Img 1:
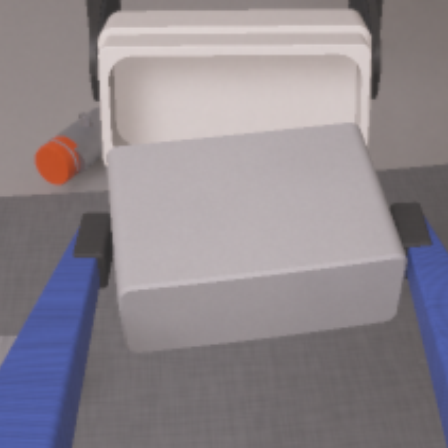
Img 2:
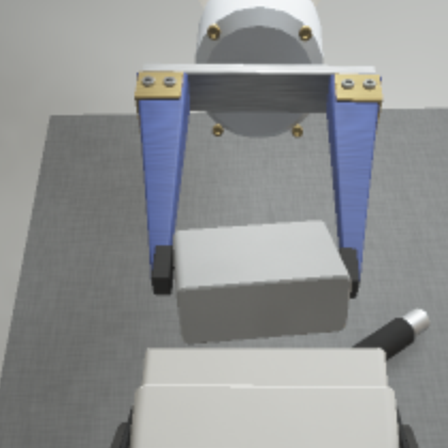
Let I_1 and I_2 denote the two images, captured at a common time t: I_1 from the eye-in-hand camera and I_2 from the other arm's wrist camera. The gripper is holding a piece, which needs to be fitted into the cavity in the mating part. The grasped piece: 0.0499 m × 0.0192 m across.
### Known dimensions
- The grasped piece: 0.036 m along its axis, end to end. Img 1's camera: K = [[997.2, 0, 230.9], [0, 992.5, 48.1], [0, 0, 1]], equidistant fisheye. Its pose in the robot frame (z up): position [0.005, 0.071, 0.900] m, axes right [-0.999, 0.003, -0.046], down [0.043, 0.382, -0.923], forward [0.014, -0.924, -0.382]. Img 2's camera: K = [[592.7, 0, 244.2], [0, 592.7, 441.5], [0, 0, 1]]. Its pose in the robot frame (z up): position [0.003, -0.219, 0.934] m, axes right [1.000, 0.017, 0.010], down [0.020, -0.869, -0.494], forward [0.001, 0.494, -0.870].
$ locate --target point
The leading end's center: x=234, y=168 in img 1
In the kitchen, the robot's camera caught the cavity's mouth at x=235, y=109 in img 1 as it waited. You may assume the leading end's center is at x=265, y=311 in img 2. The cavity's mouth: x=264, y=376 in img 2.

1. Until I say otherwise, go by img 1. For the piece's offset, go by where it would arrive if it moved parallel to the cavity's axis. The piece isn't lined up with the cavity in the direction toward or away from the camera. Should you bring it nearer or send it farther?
Nearer
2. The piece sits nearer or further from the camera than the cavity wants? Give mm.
Further, 4.4 mm.
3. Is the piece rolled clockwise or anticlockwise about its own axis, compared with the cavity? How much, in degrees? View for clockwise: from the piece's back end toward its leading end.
1° anticlockwise
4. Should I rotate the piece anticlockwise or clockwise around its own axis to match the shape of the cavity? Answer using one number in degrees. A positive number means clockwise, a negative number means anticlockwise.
1
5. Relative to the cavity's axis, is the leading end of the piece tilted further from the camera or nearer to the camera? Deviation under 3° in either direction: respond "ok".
Nearer
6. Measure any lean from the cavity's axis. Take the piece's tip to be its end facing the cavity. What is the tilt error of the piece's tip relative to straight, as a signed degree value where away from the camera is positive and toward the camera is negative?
-22°
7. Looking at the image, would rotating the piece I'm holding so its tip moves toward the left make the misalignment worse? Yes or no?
Yes
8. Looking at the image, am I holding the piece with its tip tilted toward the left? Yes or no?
Yes
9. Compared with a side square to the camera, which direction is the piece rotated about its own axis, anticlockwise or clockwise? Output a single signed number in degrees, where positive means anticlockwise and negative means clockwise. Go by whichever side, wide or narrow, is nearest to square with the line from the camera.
-8
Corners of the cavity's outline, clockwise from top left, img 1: x=107, y=56, x=362, y=54, x=359, y=159, x=112, y=161
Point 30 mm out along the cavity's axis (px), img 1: x=235, y=159
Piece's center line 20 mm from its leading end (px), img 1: x=250, y=242
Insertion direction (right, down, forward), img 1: [0.00, -0.26, 0.96]
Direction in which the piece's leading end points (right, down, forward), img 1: [-0.14, -0.60, 0.79]
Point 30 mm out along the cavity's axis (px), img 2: x=264, y=283
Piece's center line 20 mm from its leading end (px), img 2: x=256, y=276
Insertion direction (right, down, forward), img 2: [-0.02, 0.92, -0.38]
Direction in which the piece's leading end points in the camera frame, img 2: [0.12, 0.71, -0.70]
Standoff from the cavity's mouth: 23.6 mm
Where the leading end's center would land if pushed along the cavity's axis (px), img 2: x=264, y=383
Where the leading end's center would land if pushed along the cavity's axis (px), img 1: x=234, y=128
